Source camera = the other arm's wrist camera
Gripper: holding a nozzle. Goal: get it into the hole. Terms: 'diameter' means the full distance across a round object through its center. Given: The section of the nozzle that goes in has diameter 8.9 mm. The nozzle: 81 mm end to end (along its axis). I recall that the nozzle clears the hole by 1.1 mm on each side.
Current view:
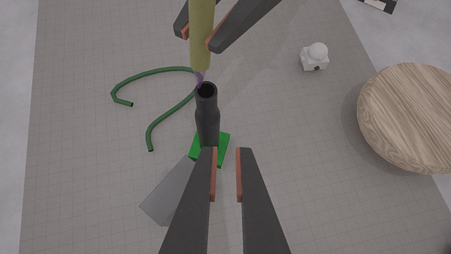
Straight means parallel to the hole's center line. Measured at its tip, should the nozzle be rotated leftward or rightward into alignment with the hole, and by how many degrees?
Rightward, 5°

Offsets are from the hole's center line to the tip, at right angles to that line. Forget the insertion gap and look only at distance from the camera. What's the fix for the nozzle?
Move it toward the camera.

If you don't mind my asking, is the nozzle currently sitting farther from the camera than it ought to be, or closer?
farther

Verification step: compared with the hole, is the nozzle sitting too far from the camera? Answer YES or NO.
YES

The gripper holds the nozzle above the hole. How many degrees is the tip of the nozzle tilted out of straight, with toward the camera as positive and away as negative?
+7°

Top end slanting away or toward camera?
away

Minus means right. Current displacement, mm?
4.2 mm

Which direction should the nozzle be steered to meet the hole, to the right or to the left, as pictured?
It should be steered to the right.

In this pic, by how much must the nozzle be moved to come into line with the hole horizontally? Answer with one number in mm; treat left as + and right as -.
-4.2 mm
